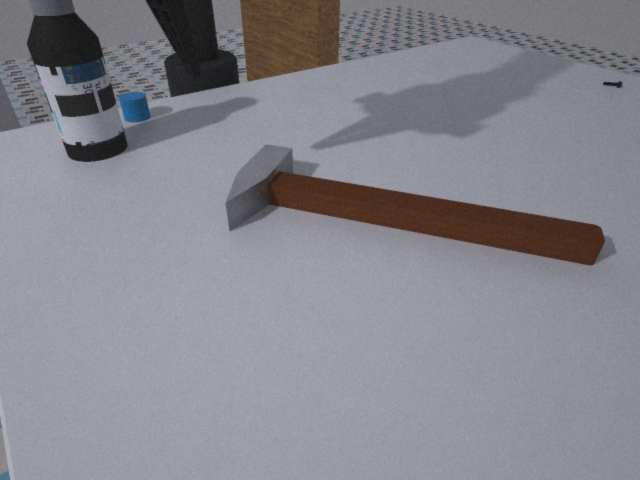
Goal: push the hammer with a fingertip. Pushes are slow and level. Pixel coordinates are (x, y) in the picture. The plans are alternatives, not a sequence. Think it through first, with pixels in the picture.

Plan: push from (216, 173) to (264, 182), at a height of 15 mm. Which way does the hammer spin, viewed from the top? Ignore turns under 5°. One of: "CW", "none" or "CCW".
Center of mass: (281, 184)
Looking along the push, its line passes 8 mm right of the center of mass.
Pushing on the right turns it counterclockwise.
Answer: CCW

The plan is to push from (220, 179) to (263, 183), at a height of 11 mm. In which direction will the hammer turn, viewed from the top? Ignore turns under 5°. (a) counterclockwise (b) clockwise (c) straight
Center of mass: (281, 184)
Looking along the push, its line passes 1 mm right of the center of mass.
That leaves almost no lever to turn it.
Answer: c
